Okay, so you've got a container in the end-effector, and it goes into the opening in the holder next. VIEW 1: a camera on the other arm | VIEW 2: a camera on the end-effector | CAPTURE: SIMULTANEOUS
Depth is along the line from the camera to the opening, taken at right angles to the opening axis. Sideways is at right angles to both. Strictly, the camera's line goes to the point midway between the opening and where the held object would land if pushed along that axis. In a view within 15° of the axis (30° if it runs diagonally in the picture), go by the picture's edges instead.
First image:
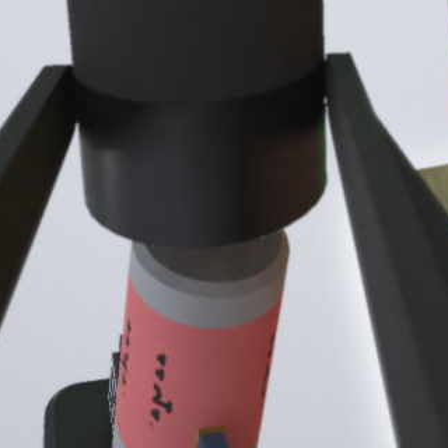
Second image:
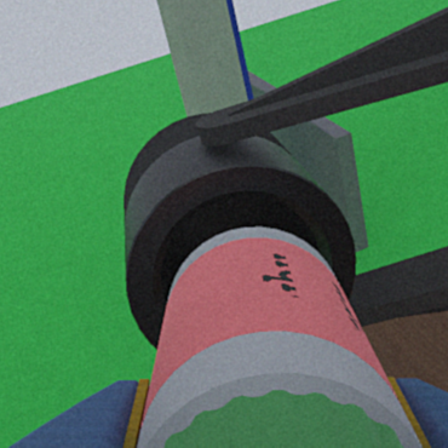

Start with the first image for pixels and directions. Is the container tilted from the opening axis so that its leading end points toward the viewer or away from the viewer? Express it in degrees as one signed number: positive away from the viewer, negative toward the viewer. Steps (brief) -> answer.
Leading end at [212, 231]
50 mm back along its center line: [189, 407]
If it were straight, that would be at [223, 426]
The difference has a component of 19.8 px away from the viewer
At about 3.37 px/mm, that's 19.8 / 3.37 = 5.9 mm
Its rear end leans asin(5.9 / 50) = 7° that way, so its leading end points toward the viewer
Answer: -7

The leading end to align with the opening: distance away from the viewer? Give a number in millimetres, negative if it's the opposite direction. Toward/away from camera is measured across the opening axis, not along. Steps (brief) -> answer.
The first image: leading end at [212, 231], opening at [207, 179]
The second image: leading end at [254, 307], opening at [243, 277]
Let g be the gap along the axis, d the offset away from the first image's camera, and s the offset to the right in the first image
s ≈ 0.6 mm
In the first image it looks 11.0 mm out along the axis: 0.88 g - 0.47 d = 11.0
In the second image it looks -0.3 mm across the axis (right is positive): -0.99 d - 0.15 s = -0.3
Solving: g = 12.6 mm, d = 0.2 mm
Answer: -0.2

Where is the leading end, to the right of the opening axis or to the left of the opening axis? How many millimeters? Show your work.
Leading end at [212, 231], opening at [207, 179]
Gap along the axis ≈ 12.6 mm
Pushed straight in, it lands at [209, 178]
Its miss has a component of 2.7 px to the right
Scale that way ≈ 4.66 px/mm
Offset = 2.7 / 4.66 = 0.6 mm
Answer: 0.6 mm right

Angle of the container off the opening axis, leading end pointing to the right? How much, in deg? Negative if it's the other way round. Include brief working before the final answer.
Leading end at [212, 231]
50 mm back along its center line: [189, 407]
If it were straight, that would be at [223, 426]
The difference has a component of 32.7 px to the left
At about 4.29 px/mm, that's 32.7 / 4.29 = 7.6 mm
Its rear end leans asin(7.6 / 50) = 9° that way, so its leading end points to the right
Answer: 9

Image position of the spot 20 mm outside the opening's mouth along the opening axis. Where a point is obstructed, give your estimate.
[211, 262]

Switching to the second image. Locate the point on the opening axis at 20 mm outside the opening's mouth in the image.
[262, 323]

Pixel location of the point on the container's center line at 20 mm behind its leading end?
[260, 351]

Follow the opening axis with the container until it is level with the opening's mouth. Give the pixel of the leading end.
[243, 279]

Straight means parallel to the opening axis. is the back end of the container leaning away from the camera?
no

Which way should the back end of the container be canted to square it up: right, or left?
It should be canted right.

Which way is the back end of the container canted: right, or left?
It's canted left.
